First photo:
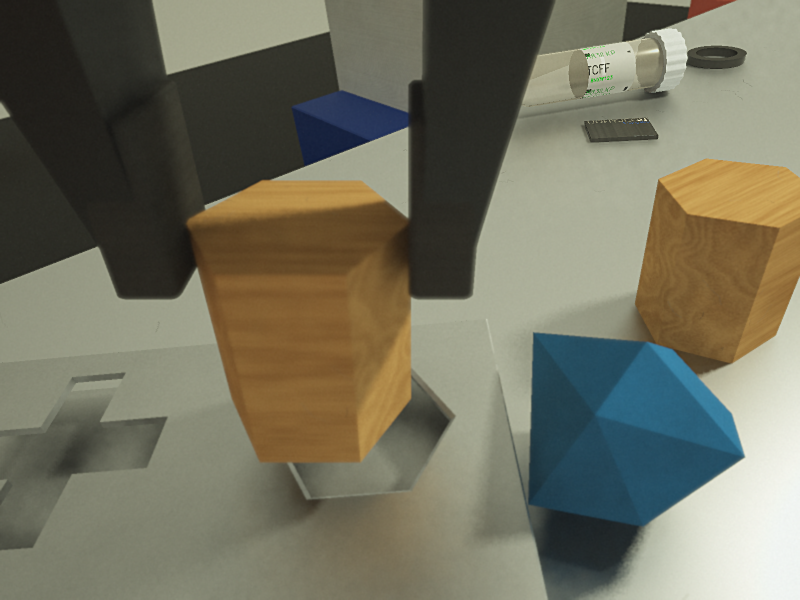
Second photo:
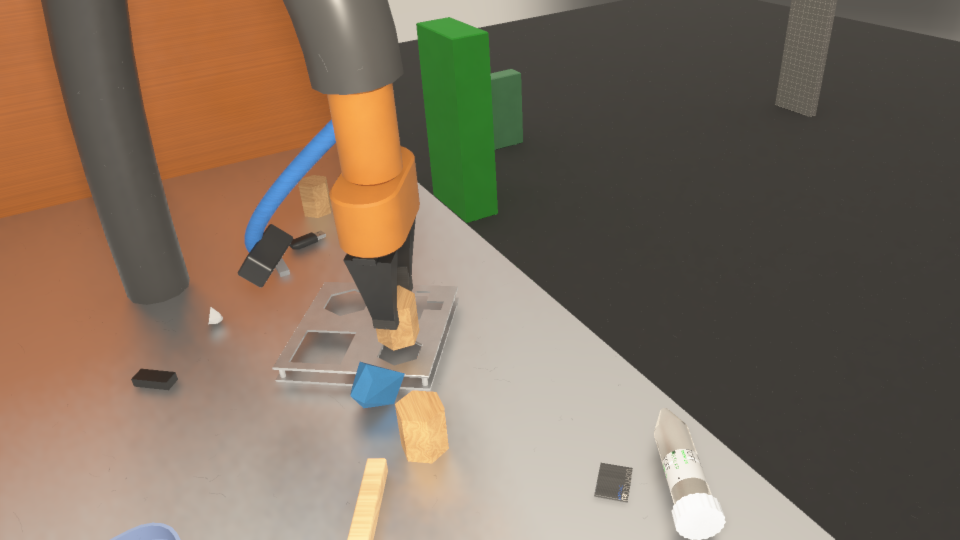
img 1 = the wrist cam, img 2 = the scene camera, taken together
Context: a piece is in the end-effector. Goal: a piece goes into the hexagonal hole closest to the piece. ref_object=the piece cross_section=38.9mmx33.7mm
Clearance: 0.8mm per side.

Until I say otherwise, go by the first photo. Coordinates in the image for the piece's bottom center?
(321, 398)
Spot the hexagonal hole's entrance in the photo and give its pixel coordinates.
(362, 423)
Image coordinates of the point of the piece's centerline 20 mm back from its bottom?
(311, 326)
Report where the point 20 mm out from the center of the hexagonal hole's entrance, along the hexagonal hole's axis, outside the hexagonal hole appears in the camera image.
(348, 361)
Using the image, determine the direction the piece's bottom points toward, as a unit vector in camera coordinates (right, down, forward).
[0.00, 0.81, 0.59]
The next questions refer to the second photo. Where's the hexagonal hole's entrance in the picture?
(399, 350)
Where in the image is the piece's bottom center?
(399, 335)
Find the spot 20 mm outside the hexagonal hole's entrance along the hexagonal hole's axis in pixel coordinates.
(397, 332)
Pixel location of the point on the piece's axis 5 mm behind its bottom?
(398, 331)
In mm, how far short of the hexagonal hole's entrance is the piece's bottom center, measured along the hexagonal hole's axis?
11 mm
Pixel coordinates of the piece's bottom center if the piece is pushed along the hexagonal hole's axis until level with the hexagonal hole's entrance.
(400, 345)
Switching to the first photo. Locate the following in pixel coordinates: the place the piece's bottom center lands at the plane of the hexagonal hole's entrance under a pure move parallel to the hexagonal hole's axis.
(330, 431)
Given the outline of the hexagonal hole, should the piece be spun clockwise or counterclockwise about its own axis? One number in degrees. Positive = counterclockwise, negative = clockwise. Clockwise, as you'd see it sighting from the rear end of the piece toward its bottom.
1
